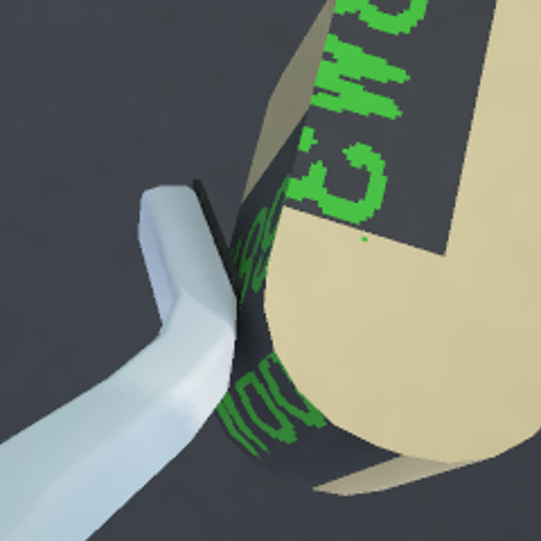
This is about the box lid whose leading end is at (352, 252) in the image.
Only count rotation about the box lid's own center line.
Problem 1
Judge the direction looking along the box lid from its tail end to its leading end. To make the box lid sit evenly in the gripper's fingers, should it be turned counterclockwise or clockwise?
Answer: counterclockwise
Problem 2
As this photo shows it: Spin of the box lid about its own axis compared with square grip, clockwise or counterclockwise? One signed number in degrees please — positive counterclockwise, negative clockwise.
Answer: -19
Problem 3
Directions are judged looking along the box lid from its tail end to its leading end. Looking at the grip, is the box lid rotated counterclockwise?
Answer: no
